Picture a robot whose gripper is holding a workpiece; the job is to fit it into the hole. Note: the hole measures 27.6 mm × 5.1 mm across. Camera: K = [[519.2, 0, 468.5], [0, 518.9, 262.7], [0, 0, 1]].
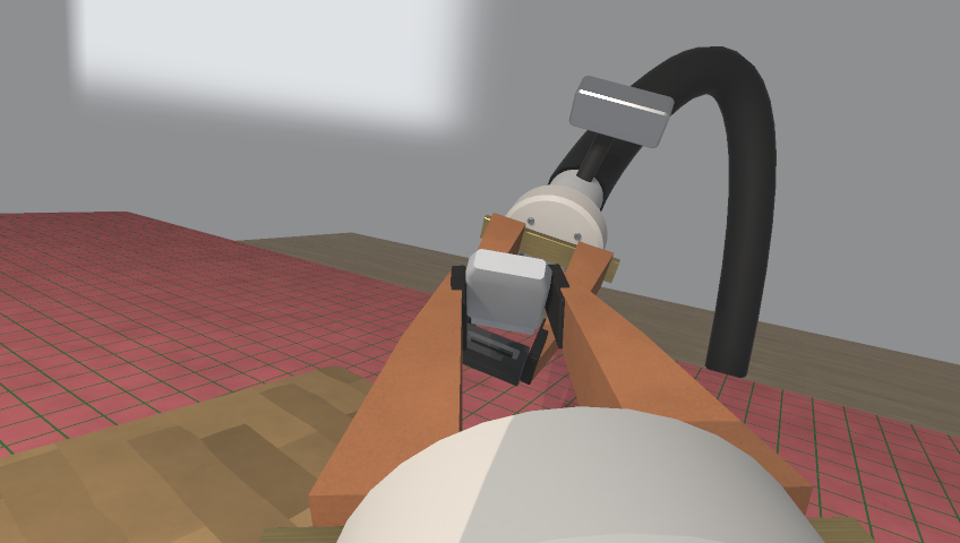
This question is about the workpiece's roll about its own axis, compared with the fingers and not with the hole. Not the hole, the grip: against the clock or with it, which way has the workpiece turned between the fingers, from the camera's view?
with
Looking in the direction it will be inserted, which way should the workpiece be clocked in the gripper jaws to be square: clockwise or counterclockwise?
Counterclockwise
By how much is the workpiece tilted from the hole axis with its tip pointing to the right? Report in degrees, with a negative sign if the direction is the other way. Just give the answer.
0
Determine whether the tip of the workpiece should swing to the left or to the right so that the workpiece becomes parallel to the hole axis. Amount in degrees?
0°
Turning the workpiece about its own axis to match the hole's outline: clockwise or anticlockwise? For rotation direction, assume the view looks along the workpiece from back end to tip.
Clockwise
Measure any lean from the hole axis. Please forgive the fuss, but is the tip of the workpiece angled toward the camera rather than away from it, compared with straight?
No
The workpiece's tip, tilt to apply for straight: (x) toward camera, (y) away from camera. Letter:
x
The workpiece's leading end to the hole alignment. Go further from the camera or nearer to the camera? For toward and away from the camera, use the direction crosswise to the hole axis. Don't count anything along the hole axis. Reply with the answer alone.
Further
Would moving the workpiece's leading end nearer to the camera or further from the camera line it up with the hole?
Further
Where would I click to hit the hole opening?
[491, 344]
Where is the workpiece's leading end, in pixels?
[502, 324]
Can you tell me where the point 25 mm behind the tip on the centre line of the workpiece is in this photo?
[505, 298]
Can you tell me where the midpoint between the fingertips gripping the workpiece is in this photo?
[505, 286]
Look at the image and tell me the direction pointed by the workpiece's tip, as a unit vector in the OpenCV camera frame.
[0.01, 0.51, 0.86]
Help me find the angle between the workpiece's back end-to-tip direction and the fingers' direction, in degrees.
51
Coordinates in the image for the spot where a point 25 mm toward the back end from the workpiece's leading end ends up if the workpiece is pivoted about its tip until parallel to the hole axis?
[506, 296]
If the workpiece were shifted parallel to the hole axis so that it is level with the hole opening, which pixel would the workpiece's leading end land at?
[499, 351]
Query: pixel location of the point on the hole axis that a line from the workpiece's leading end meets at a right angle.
[494, 317]
